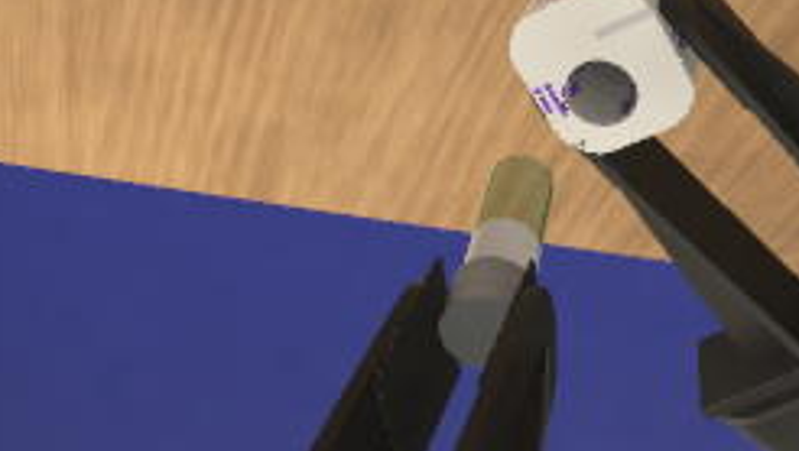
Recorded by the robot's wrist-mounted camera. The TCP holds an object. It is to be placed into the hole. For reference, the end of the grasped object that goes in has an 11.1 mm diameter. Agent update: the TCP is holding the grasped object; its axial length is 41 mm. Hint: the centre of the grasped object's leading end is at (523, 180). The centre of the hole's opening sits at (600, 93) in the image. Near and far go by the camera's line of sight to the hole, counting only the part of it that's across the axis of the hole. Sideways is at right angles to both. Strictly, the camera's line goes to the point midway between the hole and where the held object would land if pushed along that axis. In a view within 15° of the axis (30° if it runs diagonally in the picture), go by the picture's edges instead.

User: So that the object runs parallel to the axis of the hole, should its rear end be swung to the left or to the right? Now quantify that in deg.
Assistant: 4.4° left
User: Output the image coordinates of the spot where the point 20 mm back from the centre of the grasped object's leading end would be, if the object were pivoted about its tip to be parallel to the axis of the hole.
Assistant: (495, 248)
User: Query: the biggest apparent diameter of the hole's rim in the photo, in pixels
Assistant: 74
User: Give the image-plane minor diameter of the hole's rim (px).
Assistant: 64
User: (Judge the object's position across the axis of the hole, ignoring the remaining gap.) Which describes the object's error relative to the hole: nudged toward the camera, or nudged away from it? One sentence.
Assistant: It's nudged away from the camera.
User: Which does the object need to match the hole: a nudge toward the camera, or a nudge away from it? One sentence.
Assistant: It needs a nudge toward the camera.
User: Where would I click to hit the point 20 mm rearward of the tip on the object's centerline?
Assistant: (505, 247)
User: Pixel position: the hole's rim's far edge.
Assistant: (588, 123)
